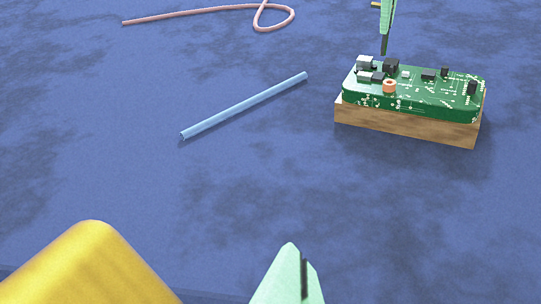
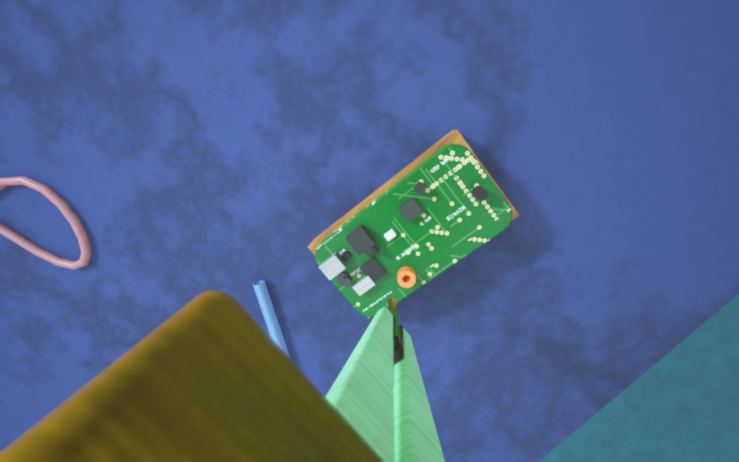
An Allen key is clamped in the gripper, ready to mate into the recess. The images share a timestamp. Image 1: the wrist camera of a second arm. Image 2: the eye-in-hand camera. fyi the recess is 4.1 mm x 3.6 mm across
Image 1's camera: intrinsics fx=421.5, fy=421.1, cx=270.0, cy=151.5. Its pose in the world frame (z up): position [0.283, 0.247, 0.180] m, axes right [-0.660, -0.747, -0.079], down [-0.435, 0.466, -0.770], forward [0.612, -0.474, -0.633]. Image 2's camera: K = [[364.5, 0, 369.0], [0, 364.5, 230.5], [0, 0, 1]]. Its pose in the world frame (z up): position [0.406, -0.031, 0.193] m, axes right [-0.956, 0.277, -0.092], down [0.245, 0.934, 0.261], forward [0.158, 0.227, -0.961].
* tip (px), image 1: (382,54)
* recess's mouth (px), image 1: (389,81)
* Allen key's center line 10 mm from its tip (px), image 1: (384,40)
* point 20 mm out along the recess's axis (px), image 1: (392,54)
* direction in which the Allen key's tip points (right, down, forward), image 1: [0.05, 0.72, 0.69]
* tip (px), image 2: (391,301)
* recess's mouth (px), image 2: (406,279)
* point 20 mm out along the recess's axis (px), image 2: (406,297)
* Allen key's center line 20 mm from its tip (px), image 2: (394,325)
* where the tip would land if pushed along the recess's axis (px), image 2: (393,284)
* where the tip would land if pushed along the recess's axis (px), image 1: (380,79)
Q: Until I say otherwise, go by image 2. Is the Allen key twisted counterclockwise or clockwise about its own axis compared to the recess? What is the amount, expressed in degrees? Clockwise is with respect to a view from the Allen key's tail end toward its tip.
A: Can't tell exactly from this view: somewhere between 29° clockwise and 2° counterclockwise. A closer look or another angle would help.
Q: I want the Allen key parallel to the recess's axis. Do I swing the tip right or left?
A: right
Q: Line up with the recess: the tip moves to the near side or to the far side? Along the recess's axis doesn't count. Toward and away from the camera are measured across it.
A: near side
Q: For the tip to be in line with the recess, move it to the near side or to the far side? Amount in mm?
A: 2.8 mm to the near side
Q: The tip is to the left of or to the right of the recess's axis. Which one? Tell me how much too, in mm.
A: 6.2 mm left
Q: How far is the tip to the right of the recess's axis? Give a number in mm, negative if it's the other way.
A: -6.2
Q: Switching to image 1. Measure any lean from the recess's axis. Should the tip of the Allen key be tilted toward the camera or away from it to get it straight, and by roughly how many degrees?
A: Toward the camera, 4°
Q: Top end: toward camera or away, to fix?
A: away
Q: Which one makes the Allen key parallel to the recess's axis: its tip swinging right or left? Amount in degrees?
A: 3° right
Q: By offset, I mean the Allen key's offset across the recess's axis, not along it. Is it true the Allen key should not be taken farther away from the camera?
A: Yes
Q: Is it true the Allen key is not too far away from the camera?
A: No
